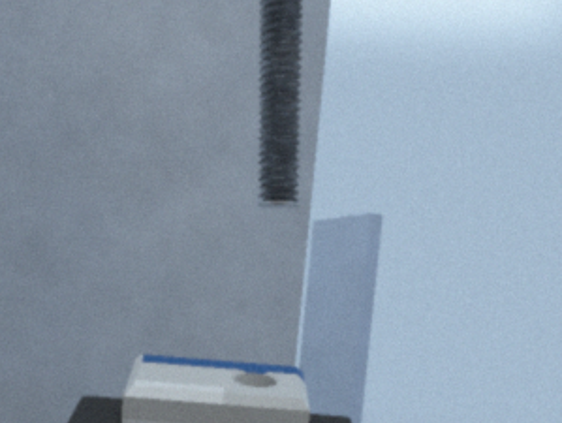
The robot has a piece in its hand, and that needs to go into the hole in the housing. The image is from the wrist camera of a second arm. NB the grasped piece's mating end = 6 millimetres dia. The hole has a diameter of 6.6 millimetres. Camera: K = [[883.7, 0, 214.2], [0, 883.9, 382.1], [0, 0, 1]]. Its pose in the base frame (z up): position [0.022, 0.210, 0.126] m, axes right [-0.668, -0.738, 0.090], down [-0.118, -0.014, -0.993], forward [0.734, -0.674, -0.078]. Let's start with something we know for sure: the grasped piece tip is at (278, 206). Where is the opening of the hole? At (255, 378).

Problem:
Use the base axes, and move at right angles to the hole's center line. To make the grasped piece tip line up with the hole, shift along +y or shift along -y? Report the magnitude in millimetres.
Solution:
1 mm -y
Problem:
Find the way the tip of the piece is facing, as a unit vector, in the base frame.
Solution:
[-0.03, -0.09, -1.00]
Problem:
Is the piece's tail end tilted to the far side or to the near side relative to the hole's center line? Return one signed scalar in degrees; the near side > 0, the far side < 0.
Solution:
-14
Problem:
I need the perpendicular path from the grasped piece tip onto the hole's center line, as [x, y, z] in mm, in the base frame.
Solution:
[2.0, -0.8, 0.6]
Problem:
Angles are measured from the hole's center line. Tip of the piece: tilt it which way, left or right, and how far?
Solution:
5° to the left
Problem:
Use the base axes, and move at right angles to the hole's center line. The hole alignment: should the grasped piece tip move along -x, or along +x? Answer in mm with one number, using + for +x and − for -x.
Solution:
2
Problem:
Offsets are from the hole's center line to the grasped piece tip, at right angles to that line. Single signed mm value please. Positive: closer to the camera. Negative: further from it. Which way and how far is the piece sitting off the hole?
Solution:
2
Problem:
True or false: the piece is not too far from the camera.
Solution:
True
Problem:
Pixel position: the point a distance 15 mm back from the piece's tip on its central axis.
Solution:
(279, 95)
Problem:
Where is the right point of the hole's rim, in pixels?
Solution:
(277, 380)
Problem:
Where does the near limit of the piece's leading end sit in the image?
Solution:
(278, 204)
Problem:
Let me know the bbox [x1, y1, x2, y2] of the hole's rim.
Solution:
[234, 370, 277, 386]
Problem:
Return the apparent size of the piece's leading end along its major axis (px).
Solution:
42
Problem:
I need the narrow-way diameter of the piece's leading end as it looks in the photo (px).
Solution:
4
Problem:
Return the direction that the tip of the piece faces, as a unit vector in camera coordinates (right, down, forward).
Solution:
[-0.01, 0.99, 0.11]
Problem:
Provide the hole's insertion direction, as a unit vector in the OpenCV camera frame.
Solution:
[-0.07, 0.93, 0.36]
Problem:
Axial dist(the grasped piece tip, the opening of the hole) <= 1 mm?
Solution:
No
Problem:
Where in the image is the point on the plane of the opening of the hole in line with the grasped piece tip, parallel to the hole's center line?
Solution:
(260, 383)
